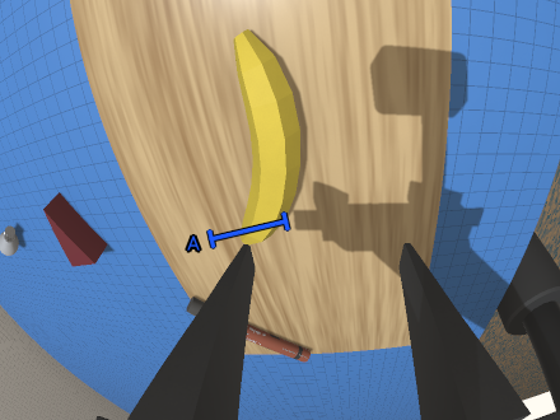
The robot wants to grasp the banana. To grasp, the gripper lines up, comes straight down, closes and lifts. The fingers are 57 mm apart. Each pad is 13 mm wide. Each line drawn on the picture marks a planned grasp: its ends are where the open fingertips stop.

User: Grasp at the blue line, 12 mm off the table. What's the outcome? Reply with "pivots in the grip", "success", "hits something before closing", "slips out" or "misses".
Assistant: hits something before closing
